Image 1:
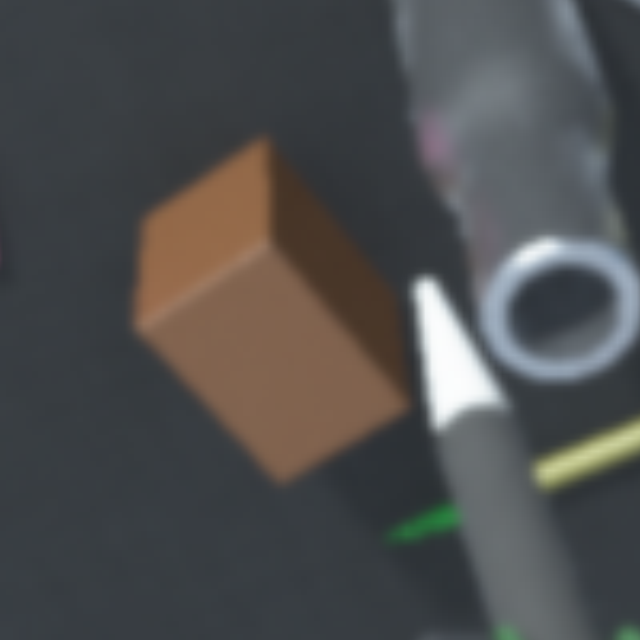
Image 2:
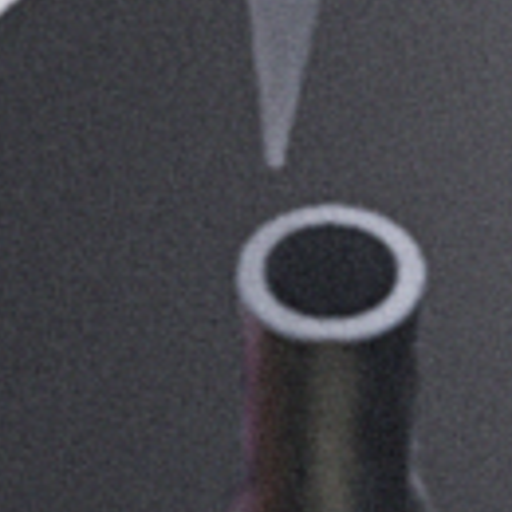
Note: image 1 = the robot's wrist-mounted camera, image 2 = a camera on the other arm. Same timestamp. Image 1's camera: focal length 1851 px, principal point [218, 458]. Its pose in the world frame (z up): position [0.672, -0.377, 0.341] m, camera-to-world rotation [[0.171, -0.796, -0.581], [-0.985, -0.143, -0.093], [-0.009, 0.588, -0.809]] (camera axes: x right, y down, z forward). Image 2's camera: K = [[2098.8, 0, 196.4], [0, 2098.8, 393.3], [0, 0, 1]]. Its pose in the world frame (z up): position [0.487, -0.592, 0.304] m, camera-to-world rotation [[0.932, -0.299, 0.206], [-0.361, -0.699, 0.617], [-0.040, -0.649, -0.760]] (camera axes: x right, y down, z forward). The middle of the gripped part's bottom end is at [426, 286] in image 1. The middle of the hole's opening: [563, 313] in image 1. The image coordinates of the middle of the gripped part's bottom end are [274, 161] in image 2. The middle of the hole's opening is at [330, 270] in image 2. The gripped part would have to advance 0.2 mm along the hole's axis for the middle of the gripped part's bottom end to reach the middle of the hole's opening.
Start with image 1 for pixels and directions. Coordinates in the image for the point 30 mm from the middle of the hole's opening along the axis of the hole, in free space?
[599, 446]
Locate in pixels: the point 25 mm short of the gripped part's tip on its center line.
[463, 393]
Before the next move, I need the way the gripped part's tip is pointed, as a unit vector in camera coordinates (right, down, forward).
[-0.09, -0.59, 0.81]
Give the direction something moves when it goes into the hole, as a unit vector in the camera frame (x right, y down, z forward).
[0.01, -0.59, 0.81]
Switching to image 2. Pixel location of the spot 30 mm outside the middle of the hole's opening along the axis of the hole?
[333, 65]
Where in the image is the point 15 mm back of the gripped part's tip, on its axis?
[279, 70]
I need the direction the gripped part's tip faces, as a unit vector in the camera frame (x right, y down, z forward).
[-0.01, 0.58, 0.81]
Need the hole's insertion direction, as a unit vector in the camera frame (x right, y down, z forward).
[0.04, 0.65, 0.76]
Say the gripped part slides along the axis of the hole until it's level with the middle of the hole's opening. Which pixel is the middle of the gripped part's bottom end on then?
[274, 162]
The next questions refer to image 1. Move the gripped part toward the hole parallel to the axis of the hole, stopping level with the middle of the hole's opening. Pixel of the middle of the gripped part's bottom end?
[426, 285]
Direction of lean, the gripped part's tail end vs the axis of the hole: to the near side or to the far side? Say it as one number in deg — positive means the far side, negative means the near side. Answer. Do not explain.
+1
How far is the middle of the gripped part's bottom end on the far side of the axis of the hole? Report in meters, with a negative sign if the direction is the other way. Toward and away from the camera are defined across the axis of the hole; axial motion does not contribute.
-0.0088
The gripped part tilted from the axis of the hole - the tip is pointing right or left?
Left
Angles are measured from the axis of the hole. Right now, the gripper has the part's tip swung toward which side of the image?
Left
